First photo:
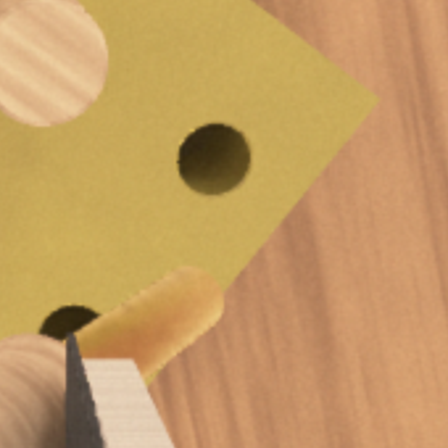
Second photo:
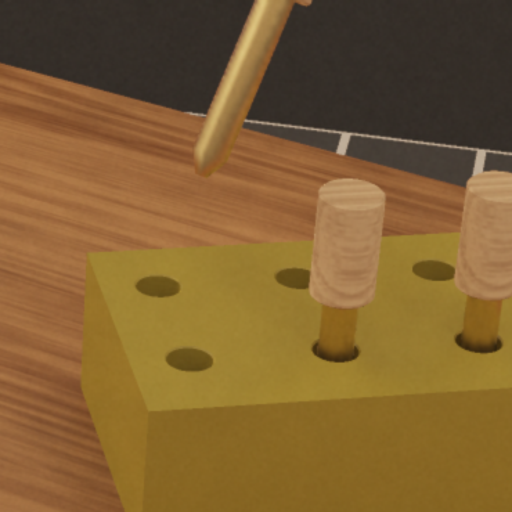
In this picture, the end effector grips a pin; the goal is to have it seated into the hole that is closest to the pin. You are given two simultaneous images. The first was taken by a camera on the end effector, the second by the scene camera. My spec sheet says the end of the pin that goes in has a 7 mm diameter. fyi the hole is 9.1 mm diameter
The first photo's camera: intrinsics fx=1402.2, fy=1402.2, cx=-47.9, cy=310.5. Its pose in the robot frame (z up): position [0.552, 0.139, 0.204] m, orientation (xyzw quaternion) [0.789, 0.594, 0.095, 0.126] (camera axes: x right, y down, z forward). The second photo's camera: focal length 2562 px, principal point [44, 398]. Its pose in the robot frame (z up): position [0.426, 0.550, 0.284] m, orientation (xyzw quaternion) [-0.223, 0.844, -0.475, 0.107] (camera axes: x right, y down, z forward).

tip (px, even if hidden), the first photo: [205, 289]
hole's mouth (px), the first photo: [214, 160]
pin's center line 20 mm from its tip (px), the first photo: [125, 346]
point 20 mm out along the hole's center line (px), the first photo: [246, 198]
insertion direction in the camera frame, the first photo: [0.00, -0.31, 0.95]
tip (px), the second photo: [200, 175]
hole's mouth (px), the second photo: [189, 358]
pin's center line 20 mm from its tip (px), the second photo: [242, 77]
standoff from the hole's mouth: 34.7 mm
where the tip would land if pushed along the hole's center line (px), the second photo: [189, 335]
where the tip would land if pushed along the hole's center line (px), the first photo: [158, 207]

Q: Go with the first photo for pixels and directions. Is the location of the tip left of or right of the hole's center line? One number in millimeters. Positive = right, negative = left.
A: -6.7

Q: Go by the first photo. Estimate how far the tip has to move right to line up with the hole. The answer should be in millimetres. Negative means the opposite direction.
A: 6.7

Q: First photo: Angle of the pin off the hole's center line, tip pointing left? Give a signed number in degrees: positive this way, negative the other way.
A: -31

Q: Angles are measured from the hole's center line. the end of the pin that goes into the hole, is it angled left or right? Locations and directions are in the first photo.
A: right

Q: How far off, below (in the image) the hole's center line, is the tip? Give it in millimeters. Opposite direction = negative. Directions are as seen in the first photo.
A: 6.0

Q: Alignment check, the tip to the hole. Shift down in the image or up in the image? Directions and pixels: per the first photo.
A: up
